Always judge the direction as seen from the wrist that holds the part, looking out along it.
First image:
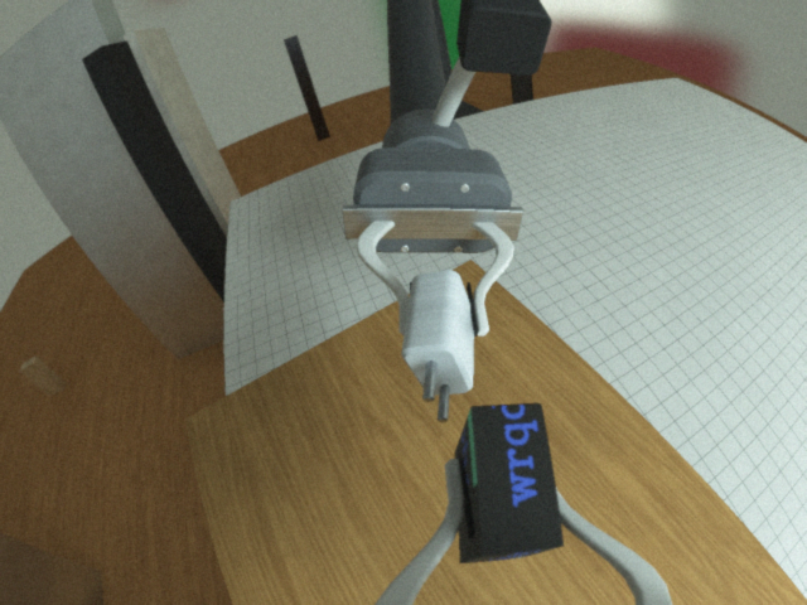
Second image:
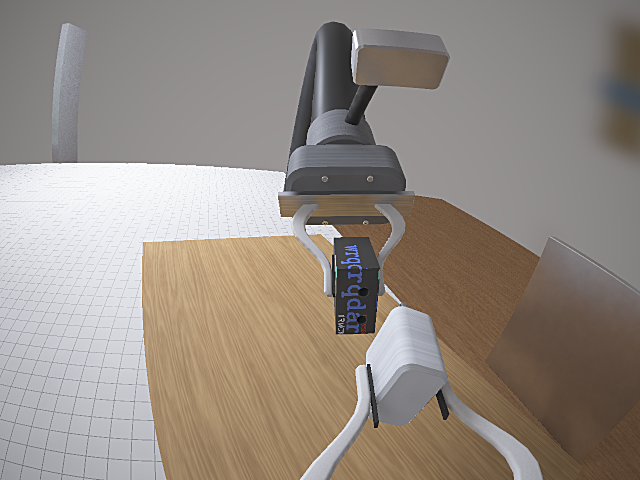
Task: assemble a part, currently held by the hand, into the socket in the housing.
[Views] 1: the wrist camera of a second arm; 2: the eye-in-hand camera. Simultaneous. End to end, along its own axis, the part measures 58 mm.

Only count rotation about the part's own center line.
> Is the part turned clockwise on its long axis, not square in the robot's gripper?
Yes

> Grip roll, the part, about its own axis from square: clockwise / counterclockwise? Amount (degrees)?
Clockwise, 21 degrees

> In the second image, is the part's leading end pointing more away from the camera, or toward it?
Away
